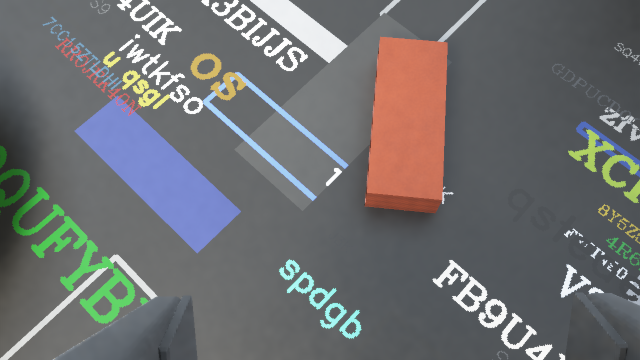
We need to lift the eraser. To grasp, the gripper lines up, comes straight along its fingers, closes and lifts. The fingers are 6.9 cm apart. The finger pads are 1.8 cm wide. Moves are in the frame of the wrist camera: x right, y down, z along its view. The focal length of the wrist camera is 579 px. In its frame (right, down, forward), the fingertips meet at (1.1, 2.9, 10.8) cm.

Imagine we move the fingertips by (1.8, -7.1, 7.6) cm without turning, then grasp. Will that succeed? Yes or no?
No

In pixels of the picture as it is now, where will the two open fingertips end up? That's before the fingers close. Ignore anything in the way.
(302, 49) and (520, 46)
